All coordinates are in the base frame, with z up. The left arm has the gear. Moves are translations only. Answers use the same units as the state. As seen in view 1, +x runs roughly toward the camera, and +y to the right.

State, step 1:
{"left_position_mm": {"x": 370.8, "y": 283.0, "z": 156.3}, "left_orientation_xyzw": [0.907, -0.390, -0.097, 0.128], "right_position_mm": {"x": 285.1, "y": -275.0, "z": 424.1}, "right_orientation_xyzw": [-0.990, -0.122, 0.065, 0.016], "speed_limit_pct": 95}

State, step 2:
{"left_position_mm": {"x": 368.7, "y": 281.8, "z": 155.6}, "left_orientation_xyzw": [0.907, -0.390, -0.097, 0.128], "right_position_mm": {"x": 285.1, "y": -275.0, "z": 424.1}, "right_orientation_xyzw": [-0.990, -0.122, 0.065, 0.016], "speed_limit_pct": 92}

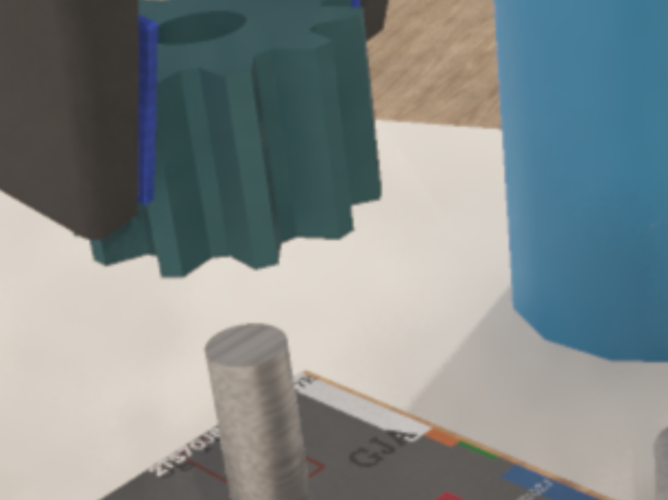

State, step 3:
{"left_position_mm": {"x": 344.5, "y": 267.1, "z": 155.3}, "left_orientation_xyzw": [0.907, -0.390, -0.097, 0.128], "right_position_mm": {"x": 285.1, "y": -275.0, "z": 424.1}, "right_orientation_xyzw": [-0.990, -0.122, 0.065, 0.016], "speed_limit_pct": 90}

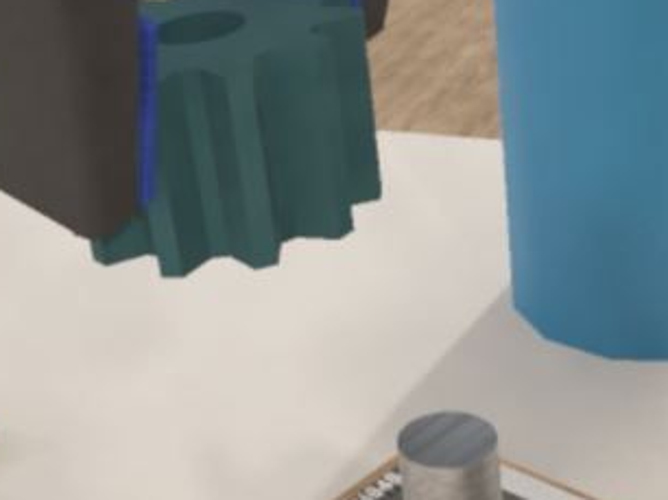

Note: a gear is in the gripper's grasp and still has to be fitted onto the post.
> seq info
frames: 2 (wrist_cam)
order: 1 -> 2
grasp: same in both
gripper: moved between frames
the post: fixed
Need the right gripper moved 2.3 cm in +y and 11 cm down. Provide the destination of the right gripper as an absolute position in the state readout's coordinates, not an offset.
{"x": 285.1, "y": -252.0, "z": 314.1}
